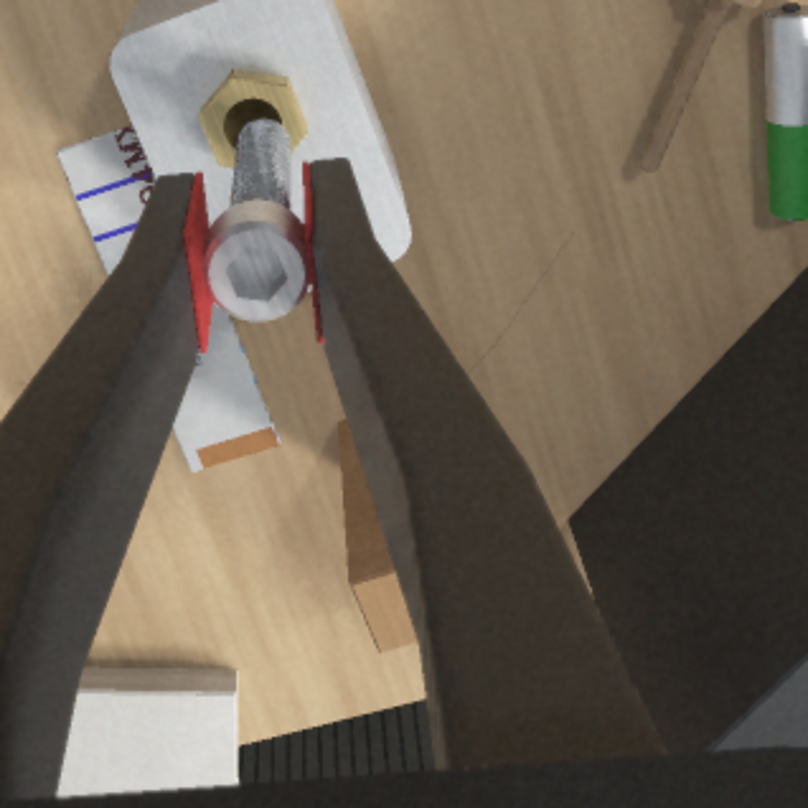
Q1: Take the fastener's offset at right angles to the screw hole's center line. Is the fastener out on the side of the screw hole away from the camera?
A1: Yes
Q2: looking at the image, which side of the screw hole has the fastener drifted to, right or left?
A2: right
